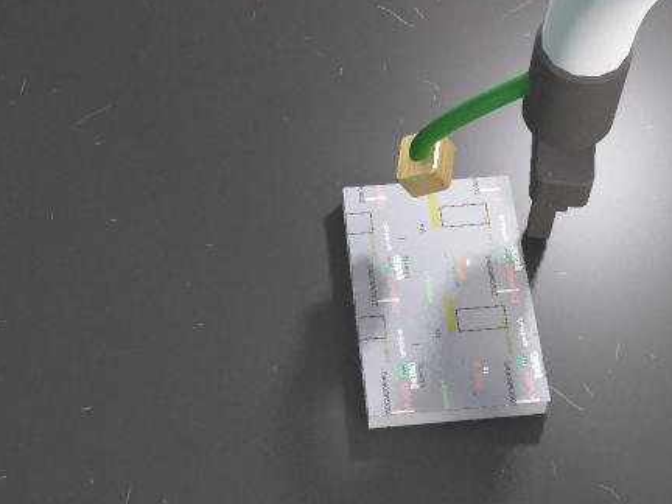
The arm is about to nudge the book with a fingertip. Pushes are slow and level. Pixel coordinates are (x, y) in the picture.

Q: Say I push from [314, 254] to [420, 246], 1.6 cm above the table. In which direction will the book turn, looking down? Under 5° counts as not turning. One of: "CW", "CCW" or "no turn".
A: CW
